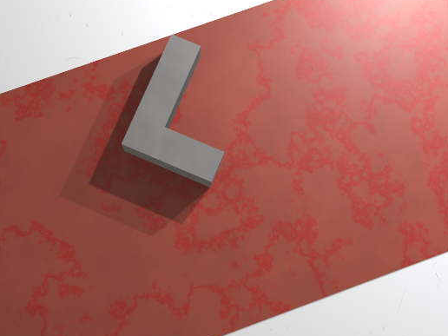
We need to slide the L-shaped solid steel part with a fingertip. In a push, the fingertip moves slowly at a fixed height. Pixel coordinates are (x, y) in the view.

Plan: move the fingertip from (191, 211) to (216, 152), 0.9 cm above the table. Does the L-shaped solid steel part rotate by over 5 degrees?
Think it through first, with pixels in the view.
In the view, it goes mostly up.
The center of mass is at (170, 118).
The push's line passes right of the center of mass.
Pushing up, right of the center of mass, turns it counterclockwise.
Answer: Yes.
